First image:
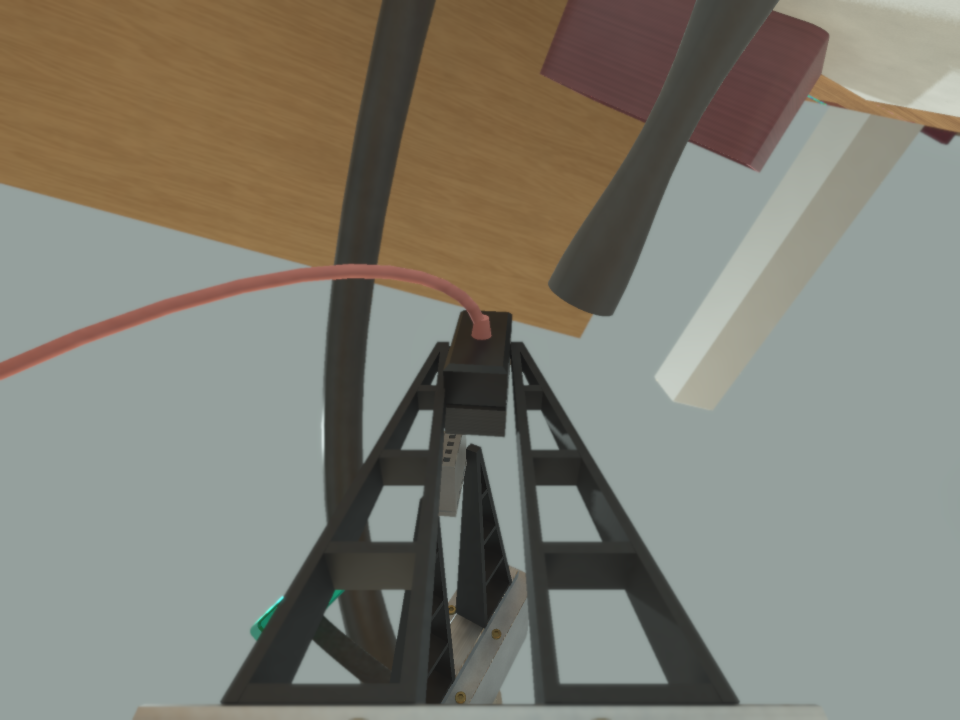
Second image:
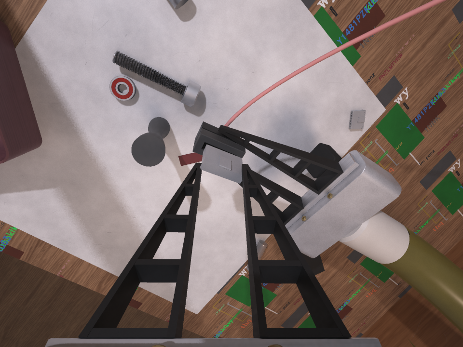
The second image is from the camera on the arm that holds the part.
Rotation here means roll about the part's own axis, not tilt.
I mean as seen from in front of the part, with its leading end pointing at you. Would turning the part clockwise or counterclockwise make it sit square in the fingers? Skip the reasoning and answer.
clockwise

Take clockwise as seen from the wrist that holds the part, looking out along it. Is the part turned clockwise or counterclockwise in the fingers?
clockwise

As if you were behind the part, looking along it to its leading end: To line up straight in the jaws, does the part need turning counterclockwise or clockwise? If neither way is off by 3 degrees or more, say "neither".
counterclockwise

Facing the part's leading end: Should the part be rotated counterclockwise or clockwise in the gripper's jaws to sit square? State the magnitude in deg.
22.9 degrees clockwise
